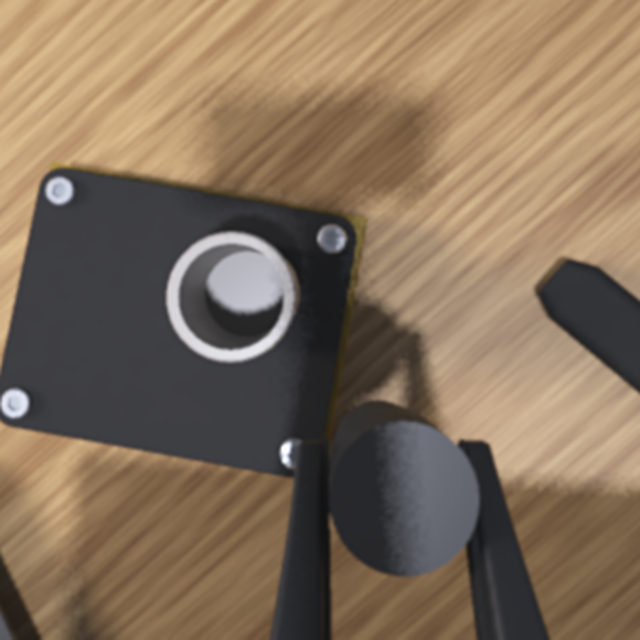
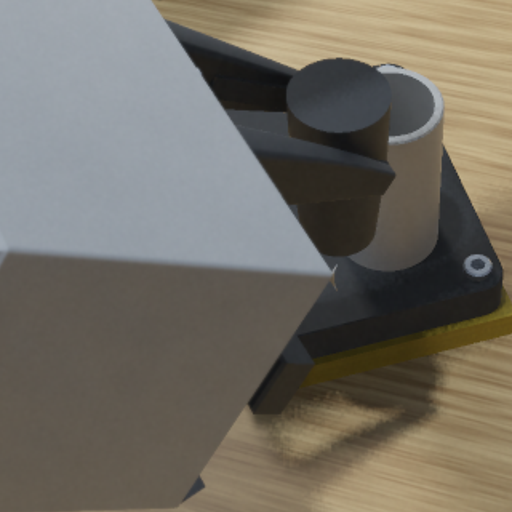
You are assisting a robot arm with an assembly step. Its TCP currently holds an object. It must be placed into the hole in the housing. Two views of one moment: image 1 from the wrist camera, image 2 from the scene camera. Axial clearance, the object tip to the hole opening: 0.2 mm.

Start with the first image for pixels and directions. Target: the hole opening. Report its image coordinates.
(231, 296)
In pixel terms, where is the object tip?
(378, 443)
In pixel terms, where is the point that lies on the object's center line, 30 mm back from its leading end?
(398, 487)
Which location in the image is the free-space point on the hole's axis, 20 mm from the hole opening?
(217, 298)
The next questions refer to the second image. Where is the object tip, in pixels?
(338, 228)
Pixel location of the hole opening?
(389, 103)
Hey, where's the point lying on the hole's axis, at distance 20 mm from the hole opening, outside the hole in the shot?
(391, 31)
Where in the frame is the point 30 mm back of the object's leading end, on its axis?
(338, 117)
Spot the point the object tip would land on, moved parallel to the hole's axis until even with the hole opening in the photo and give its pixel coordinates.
(338, 228)
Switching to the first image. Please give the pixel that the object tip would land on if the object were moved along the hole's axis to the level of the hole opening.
(378, 442)
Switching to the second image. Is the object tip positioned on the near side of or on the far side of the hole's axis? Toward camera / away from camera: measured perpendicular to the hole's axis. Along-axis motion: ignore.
Near side
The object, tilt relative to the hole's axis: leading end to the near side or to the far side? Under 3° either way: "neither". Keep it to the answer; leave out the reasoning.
neither
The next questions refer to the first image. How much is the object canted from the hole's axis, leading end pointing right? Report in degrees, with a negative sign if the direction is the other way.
0
